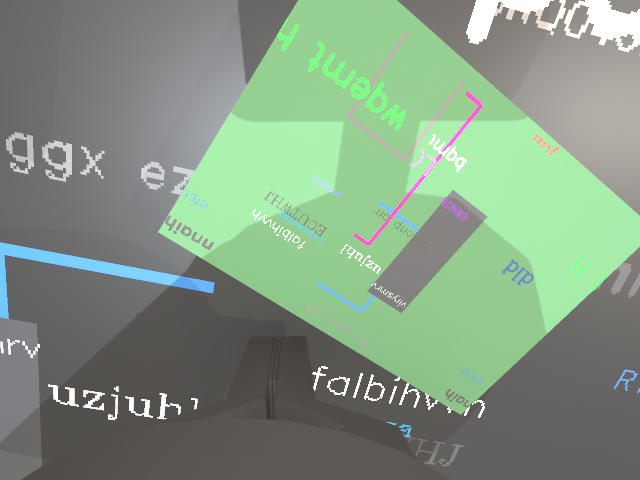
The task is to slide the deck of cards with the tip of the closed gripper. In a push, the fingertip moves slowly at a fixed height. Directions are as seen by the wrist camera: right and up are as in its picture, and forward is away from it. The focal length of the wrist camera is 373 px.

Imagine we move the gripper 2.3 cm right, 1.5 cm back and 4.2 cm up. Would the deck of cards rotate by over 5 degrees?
Yes
